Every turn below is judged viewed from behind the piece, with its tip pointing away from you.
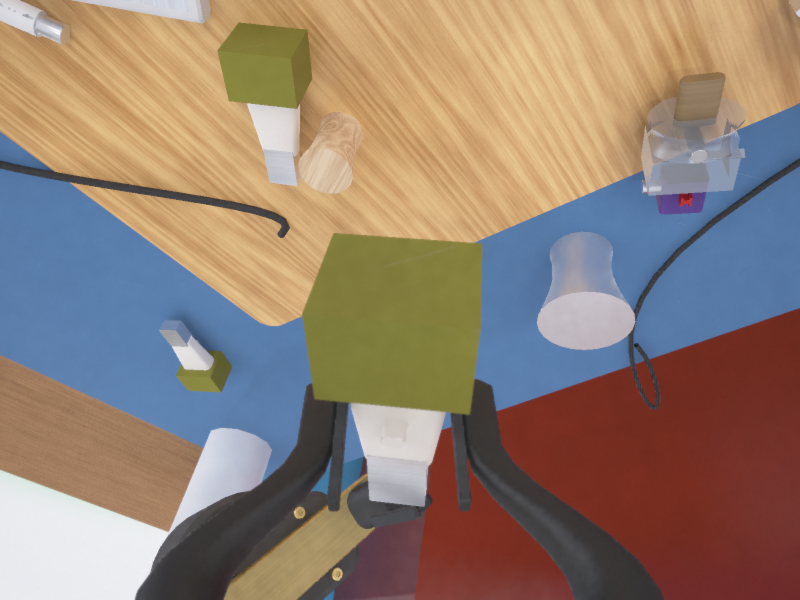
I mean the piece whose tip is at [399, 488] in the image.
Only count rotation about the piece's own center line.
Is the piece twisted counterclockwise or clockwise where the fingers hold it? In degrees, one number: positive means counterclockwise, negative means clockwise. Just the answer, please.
-7
